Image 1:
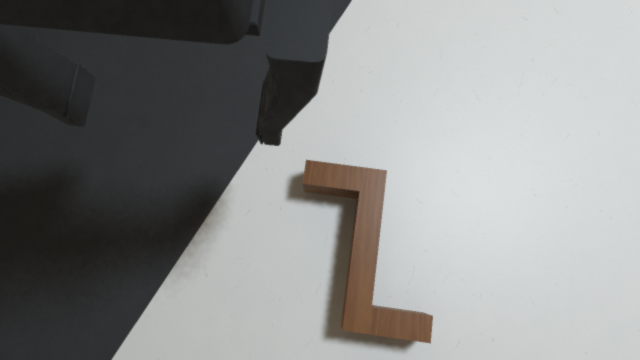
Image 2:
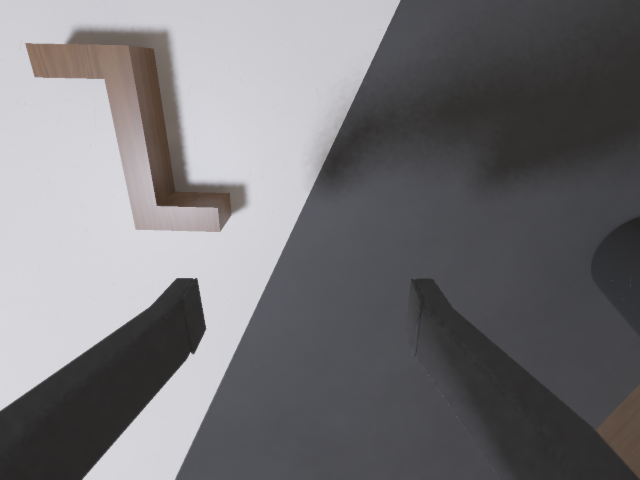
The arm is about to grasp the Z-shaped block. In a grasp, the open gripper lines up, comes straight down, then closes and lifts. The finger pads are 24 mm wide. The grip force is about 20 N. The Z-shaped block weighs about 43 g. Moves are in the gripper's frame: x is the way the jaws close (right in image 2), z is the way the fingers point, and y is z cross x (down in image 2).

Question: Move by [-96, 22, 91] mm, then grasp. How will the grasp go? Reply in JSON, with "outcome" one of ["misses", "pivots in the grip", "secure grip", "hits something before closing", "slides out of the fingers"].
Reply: {"outcome": "misses"}

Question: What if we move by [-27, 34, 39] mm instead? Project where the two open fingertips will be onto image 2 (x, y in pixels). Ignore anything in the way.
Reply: [183, 315] and [335, 316]

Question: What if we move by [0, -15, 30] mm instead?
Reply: [218, 238] and [397, 238]

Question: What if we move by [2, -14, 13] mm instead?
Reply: [212, 256] and [410, 256]

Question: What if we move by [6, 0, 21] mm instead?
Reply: [229, 277] and [412, 278]

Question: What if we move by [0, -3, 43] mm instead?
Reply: [229, 249] and [391, 249]

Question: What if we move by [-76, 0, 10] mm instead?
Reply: [30, 290] and [219, 290]

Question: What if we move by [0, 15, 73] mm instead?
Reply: [245, 254] and [381, 255]
